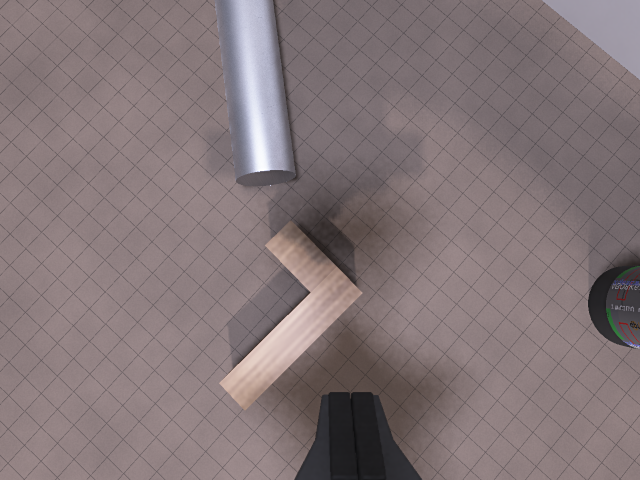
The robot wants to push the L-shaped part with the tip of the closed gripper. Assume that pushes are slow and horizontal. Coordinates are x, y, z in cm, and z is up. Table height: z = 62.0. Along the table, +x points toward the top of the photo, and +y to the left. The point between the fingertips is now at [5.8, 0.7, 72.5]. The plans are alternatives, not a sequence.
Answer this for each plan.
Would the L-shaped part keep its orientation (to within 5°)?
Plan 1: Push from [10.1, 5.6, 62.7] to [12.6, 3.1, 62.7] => No.
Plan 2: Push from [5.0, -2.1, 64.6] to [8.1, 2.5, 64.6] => Yes.
